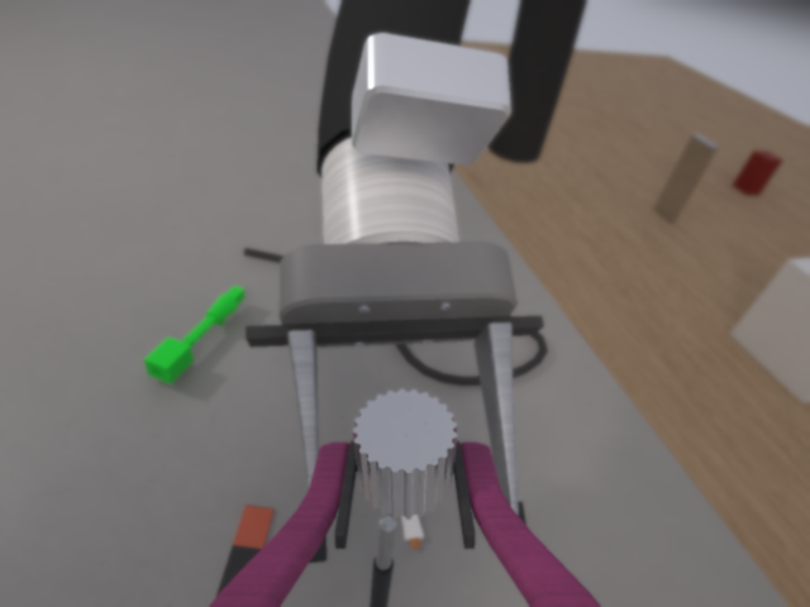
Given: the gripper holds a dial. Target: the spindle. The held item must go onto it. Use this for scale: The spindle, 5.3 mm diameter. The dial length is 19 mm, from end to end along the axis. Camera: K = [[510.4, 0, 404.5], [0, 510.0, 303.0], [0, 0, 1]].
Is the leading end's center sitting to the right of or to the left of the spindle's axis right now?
Right

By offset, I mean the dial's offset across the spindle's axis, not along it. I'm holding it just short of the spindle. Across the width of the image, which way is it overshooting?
To the right.

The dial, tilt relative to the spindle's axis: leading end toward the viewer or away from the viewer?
Toward

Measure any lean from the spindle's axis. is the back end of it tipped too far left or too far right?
left

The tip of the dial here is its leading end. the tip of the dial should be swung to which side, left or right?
left
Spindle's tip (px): (388,520)
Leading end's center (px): (405,474)
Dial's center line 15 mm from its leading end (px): (405,438)
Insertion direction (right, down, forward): [-0.07, 0.74, 0.67]
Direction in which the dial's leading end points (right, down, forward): [0.00, 0.79, 0.61]
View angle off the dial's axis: 34 deg
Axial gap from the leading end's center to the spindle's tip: 27 mm
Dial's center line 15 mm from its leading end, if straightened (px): (409,442)
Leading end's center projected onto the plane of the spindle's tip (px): (398,521)
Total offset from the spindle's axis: 3 mm
